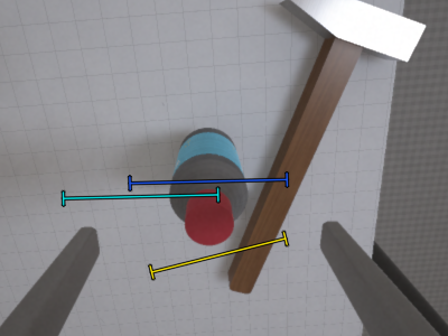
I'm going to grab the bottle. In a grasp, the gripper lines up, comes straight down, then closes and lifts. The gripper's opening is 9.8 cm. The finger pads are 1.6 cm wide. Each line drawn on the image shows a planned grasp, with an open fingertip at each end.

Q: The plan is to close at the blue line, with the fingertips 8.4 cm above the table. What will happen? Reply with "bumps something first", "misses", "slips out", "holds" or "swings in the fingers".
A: slips out
